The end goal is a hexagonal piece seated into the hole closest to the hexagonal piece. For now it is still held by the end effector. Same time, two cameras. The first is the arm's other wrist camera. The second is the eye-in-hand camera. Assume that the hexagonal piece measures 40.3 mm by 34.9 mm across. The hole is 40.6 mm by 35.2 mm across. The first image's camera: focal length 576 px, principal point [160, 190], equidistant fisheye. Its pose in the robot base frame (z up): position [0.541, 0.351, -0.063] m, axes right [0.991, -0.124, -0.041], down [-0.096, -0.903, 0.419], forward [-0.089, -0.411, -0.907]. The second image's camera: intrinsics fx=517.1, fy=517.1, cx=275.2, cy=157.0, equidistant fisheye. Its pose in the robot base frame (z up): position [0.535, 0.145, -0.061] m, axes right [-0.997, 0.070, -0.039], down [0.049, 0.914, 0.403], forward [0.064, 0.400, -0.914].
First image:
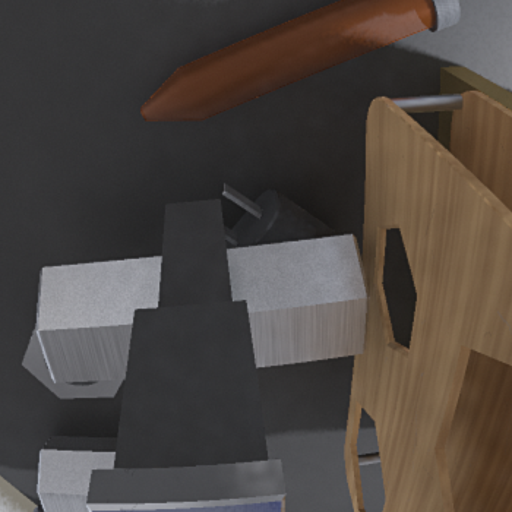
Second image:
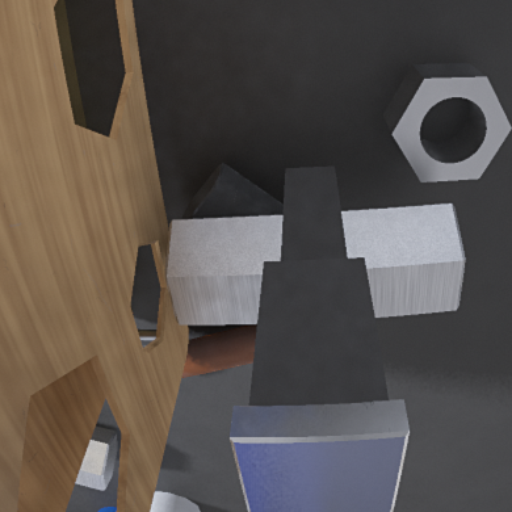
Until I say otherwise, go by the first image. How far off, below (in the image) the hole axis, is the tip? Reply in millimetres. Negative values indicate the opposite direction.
-0.8
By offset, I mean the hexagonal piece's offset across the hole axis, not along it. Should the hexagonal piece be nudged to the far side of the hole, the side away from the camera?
No
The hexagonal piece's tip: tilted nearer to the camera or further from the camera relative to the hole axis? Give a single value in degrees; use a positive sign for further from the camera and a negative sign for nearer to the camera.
0
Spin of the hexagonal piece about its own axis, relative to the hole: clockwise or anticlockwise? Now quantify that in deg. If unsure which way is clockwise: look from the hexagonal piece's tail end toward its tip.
0 deg
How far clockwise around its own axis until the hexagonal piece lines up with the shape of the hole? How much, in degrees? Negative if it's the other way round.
0
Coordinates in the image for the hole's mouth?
[392, 289]
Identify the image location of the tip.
[354, 291]
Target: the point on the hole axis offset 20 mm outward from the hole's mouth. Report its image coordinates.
[326, 297]
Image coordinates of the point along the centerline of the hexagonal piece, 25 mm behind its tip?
[274, 301]
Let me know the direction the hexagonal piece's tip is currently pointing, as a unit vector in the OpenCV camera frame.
[0.99, -0.11, -0.09]
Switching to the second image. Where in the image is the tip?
[180, 269]
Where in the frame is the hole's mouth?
[151, 295]
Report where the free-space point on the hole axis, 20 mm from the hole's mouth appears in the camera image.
[208, 295]
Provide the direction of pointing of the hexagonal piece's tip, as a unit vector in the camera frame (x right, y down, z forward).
[-1.00, 0.06, 0.07]
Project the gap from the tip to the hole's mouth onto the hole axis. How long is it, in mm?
9.5 mm
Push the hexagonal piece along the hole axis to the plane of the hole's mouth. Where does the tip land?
[154, 269]
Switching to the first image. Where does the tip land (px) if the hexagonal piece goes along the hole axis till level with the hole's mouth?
[383, 287]
